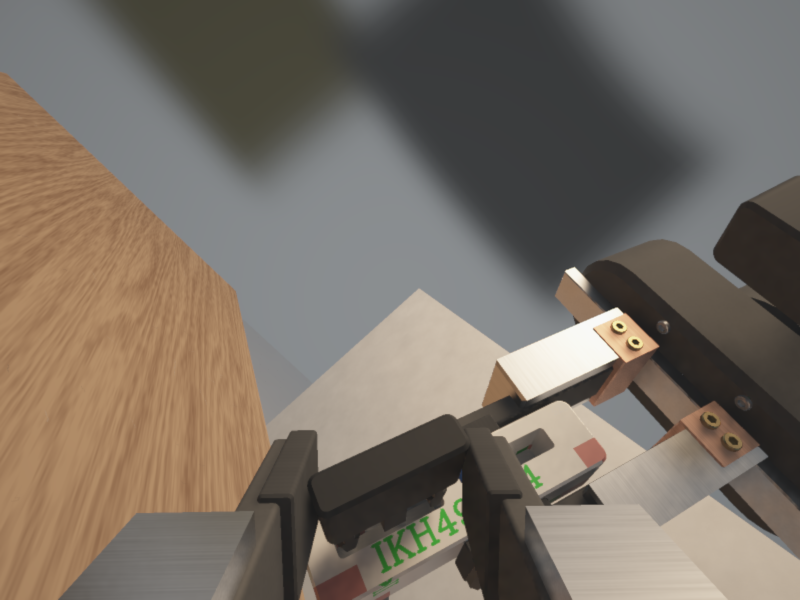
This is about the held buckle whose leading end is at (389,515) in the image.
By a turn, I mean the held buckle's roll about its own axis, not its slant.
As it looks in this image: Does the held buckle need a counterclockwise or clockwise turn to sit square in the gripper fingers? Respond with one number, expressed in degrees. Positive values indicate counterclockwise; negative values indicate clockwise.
-25
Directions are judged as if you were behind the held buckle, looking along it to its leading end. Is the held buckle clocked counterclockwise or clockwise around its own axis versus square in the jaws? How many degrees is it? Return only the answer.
Counterclockwise, 25 degrees
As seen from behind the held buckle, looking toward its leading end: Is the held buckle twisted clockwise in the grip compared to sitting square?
No
